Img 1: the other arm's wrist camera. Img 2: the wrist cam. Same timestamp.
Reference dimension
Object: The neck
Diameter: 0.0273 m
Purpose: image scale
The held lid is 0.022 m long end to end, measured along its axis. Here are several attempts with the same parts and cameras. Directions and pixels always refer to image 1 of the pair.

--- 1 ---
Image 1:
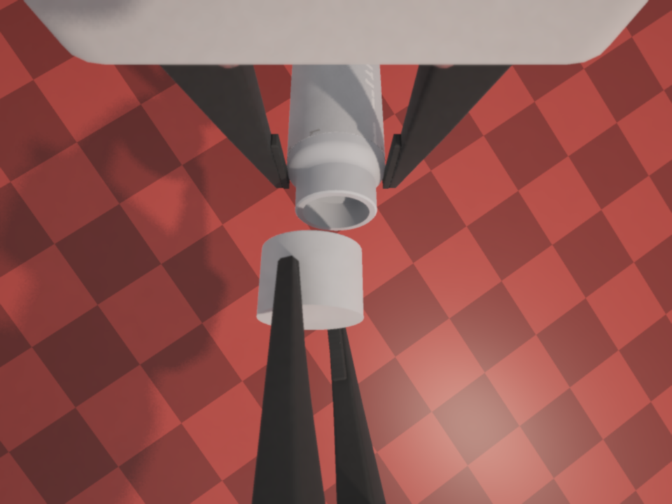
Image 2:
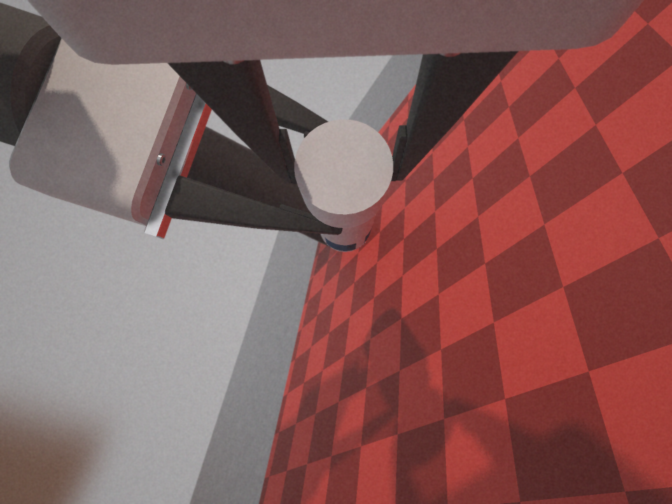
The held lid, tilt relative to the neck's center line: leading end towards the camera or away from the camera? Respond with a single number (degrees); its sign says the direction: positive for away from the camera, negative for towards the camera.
0
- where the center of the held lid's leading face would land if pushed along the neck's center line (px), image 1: (313, 216)

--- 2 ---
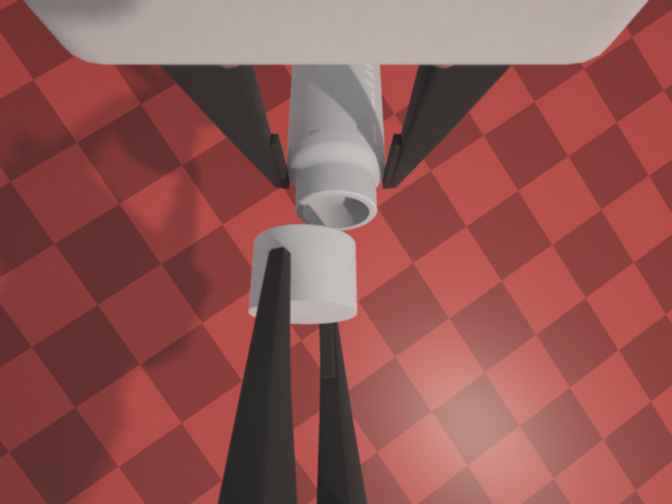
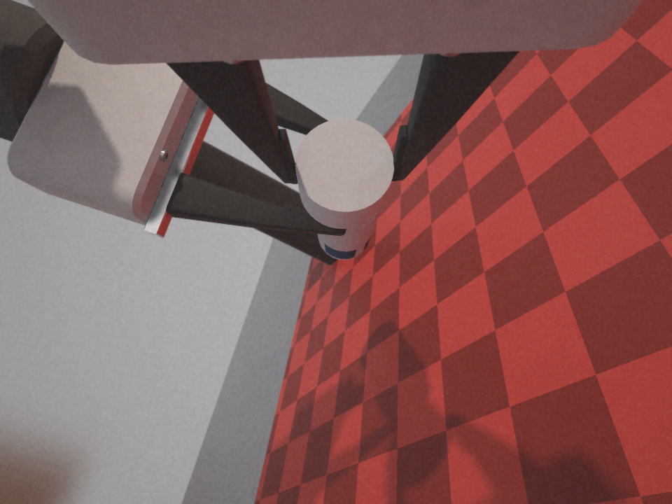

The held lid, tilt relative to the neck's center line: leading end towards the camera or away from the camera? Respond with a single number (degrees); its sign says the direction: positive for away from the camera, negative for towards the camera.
-2
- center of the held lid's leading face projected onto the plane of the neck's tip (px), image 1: (306, 212)
